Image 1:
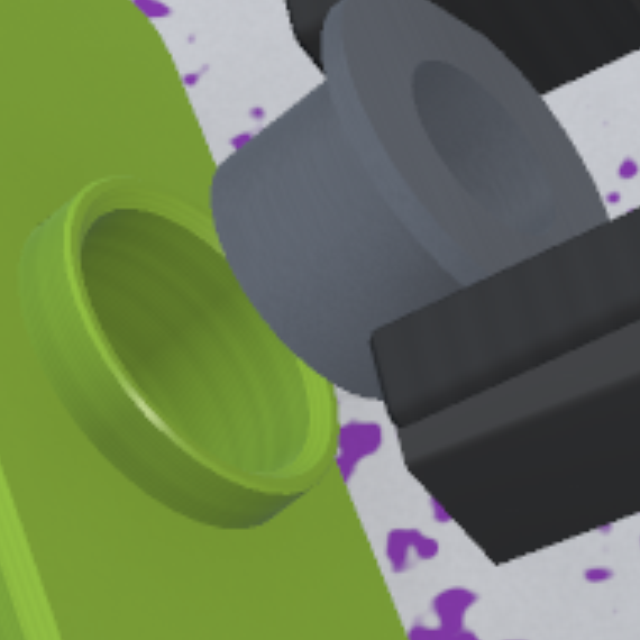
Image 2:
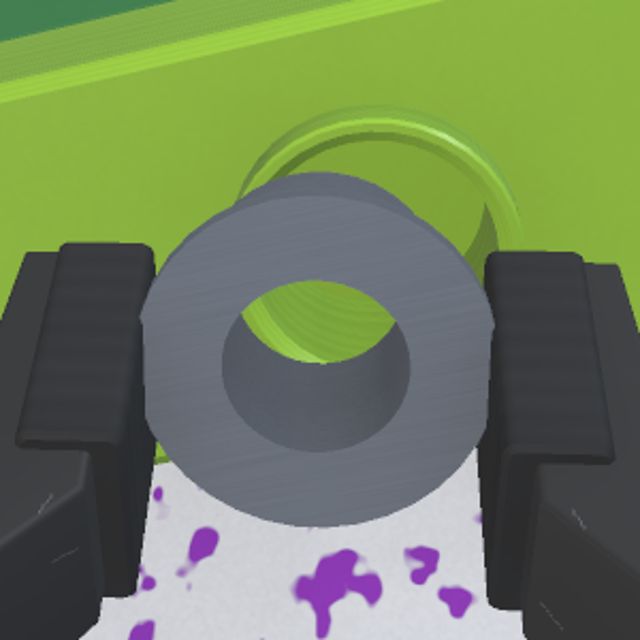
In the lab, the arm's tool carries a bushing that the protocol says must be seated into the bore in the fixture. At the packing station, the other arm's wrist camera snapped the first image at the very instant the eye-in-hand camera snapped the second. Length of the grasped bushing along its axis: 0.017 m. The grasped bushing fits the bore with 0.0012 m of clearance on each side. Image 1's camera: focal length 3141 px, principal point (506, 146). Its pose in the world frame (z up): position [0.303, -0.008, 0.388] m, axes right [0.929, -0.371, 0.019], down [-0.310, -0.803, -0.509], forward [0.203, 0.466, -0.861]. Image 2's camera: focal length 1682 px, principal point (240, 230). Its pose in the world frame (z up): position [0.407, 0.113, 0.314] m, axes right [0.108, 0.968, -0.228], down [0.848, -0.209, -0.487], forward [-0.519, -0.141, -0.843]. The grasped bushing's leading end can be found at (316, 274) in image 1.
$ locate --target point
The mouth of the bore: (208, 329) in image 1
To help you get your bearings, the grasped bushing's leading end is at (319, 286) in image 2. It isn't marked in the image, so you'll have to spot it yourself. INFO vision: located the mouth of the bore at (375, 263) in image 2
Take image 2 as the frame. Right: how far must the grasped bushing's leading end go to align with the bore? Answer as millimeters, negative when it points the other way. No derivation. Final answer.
5.1
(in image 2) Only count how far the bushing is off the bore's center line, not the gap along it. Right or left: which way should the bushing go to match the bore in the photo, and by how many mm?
Right, 5.1 mm
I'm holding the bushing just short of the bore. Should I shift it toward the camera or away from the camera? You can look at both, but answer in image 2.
I should shift it away from the camera.
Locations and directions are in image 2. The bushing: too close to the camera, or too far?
Too close
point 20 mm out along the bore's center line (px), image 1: (393, 184)
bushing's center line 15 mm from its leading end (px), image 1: (465, 161)
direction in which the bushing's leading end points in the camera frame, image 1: [-0.74, 0.56, 0.38]
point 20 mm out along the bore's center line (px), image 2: (377, 346)
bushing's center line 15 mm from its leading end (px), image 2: (316, 357)
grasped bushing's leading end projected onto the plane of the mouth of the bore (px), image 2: (322, 236)
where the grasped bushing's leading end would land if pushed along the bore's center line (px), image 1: (194, 370)
